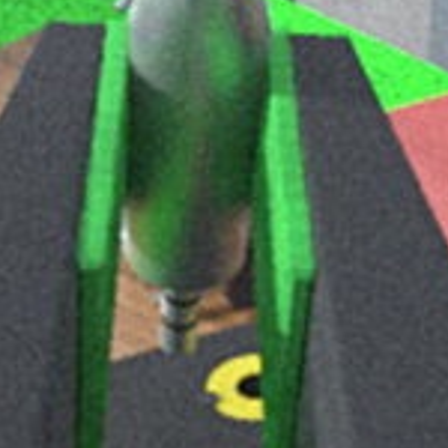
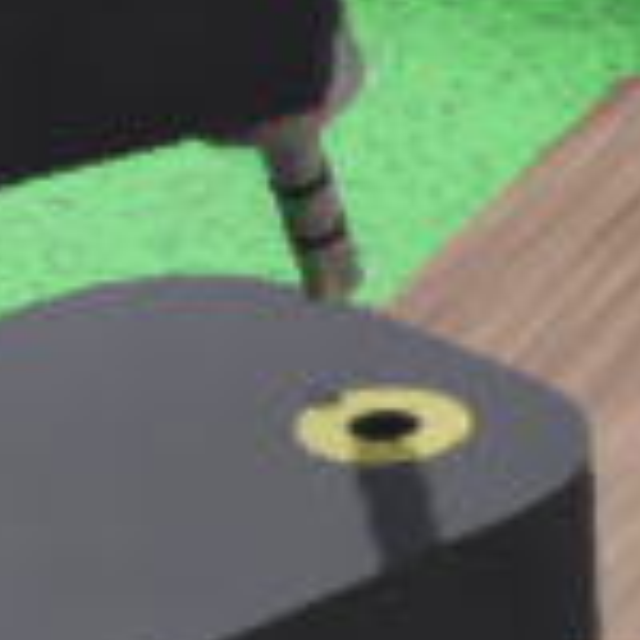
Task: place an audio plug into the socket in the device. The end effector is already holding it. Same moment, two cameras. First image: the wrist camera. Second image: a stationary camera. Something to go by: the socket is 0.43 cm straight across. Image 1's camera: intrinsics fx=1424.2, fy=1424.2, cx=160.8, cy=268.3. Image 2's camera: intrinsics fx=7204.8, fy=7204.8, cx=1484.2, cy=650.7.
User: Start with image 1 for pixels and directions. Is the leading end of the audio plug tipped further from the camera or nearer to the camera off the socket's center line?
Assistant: Further
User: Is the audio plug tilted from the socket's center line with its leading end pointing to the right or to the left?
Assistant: Left
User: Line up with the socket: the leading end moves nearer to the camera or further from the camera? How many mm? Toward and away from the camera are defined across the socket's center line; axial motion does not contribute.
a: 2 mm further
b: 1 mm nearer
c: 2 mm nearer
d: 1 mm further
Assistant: b
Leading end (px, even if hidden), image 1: (178, 344)
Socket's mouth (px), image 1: (257, 386)
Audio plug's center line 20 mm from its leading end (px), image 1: (188, 198)
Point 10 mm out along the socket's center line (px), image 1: (250, 301)
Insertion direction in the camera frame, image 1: [0.10, 0.82, 0.56]
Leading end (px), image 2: (337, 290)
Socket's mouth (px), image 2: (383, 426)
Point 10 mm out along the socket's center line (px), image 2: (373, 260)
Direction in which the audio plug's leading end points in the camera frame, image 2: [0.15, 0.74, 0.65]
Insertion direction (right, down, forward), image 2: [-0.01, 0.89, 0.46]
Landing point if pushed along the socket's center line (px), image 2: (342, 376)
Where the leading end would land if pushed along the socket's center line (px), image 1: (183, 388)
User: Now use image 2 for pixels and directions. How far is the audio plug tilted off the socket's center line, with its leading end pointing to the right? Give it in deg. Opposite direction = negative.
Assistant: 12
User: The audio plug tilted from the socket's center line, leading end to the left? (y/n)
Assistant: No
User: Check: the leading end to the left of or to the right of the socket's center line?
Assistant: Left
